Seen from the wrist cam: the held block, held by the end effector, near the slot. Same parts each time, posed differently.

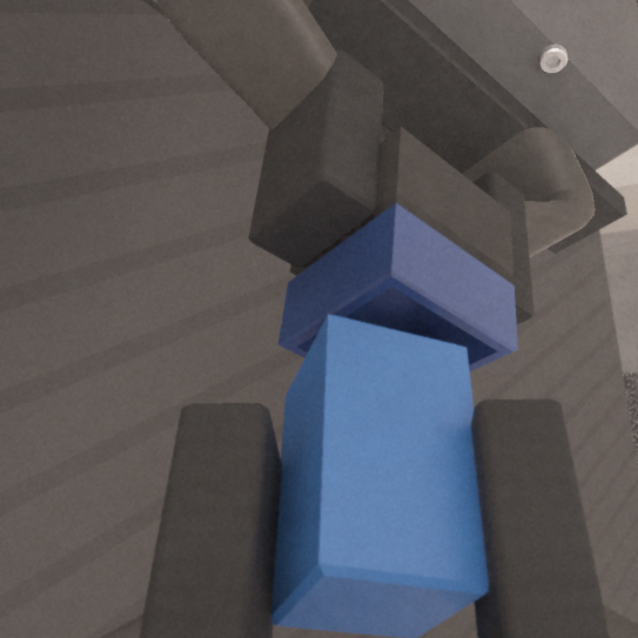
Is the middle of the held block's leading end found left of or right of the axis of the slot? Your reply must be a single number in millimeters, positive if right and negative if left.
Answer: -2.9
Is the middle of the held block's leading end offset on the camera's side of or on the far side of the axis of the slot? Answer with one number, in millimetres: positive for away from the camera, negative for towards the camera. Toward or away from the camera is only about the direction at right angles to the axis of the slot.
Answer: -3.4
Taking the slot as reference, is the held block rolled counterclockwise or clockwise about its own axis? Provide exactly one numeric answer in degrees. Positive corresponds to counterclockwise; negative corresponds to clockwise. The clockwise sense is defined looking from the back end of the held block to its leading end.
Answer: 20
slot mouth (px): (396, 349)
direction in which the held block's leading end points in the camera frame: [-0.02, -0.79, 0.61]

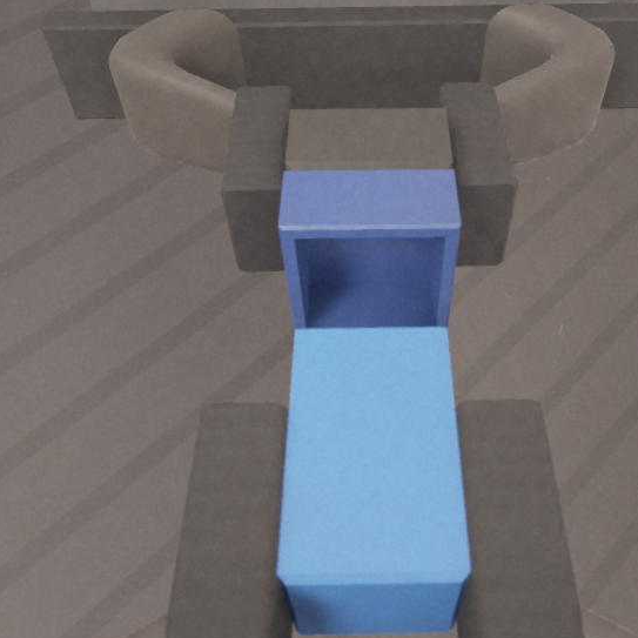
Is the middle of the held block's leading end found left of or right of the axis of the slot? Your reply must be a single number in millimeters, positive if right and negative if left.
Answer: 0.0
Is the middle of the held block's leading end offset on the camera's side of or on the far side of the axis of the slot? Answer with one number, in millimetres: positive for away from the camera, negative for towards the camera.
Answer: 0.0
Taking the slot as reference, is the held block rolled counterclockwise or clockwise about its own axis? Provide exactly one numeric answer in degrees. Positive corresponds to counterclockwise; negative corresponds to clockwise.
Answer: 0
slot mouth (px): (370, 288)
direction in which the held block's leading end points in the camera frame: [-0.02, -0.79, 0.61]

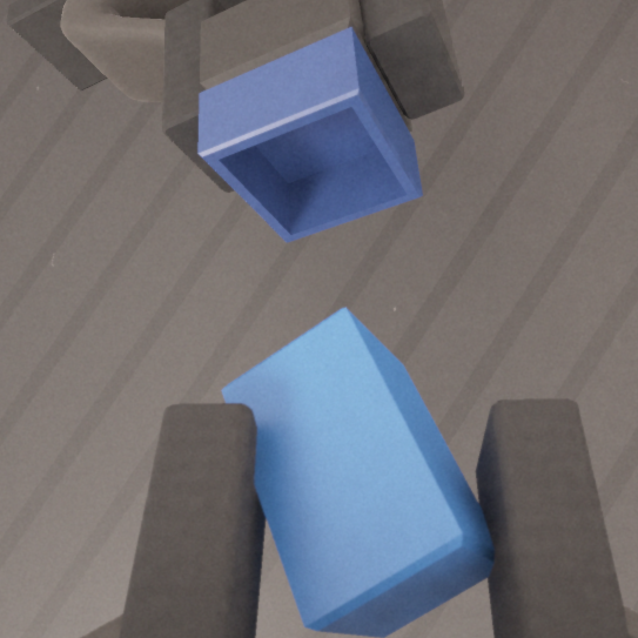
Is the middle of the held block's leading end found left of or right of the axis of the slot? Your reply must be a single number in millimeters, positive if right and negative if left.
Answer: -2.0
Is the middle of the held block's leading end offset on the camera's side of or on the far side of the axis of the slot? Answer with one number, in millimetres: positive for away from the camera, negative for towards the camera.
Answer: 3.8
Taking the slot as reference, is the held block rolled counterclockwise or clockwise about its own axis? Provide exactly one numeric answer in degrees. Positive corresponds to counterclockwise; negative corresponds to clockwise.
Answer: 0
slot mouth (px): (317, 178)
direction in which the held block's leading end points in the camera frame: [-0.40, -0.75, 0.53]

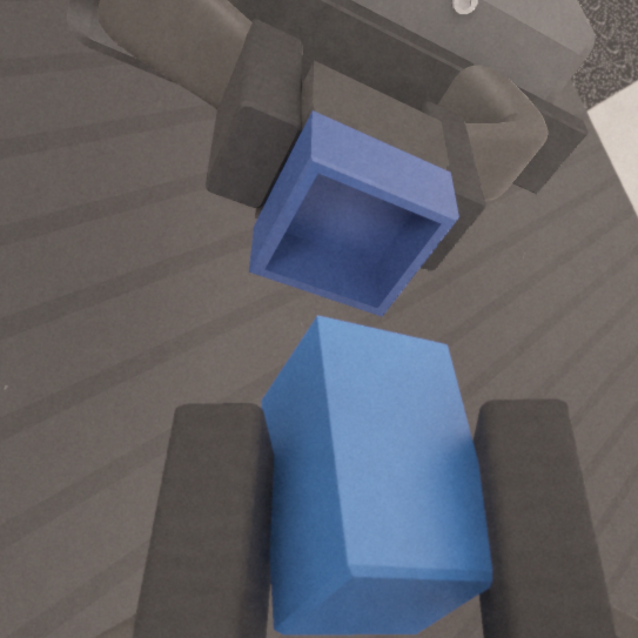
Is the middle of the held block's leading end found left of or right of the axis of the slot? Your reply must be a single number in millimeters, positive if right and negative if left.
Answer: -0.3
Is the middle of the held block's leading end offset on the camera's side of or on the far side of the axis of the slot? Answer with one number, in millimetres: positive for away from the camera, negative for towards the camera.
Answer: 0.7
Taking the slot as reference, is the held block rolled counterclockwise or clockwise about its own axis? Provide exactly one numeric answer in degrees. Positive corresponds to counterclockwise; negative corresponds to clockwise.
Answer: 0
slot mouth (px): (350, 247)
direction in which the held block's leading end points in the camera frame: [-0.15, -0.78, 0.60]

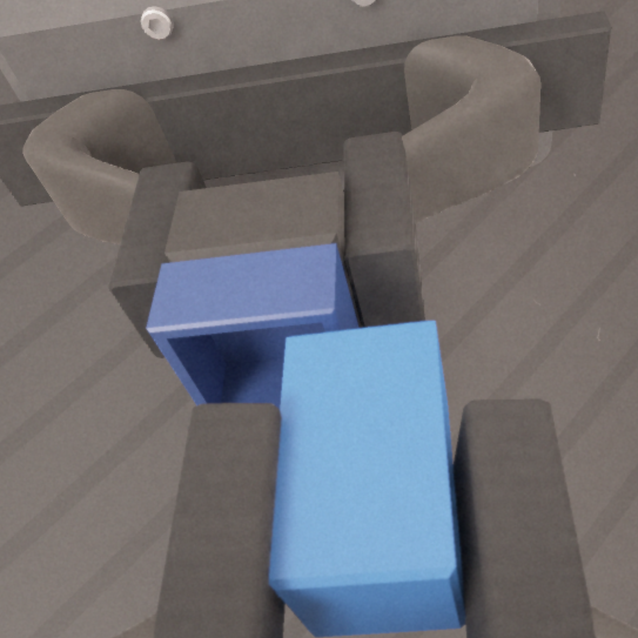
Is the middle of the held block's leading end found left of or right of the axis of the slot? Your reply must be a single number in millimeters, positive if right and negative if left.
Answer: 13.5
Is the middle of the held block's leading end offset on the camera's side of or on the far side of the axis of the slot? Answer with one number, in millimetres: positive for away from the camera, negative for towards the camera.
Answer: -4.5
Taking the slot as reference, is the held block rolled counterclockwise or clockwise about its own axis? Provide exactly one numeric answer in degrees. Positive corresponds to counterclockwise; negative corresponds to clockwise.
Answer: 1
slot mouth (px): (265, 376)
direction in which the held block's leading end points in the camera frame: [-0.02, -0.79, 0.61]

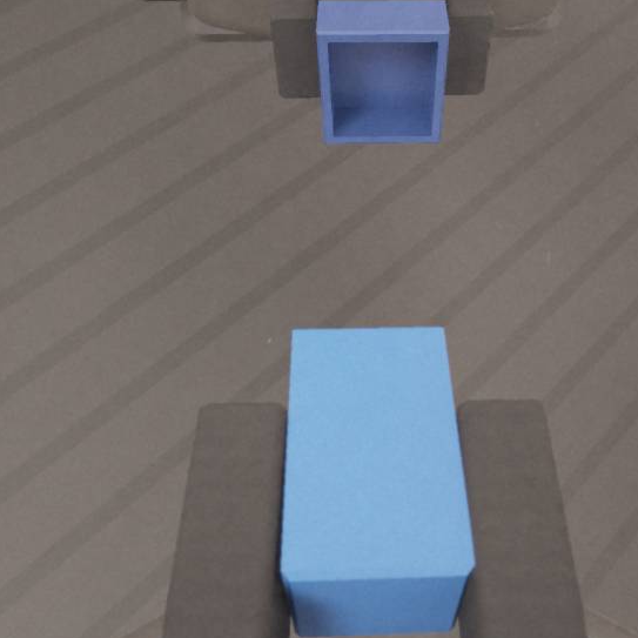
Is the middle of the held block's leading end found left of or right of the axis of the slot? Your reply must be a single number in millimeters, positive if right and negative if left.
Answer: -3.1
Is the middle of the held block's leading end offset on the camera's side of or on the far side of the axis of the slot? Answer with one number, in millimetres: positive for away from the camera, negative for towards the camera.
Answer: -1.4
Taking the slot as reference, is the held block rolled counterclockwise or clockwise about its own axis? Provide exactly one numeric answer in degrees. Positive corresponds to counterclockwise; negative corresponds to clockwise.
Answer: -1
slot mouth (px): (382, 92)
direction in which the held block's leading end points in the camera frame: [-0.04, -0.77, 0.64]
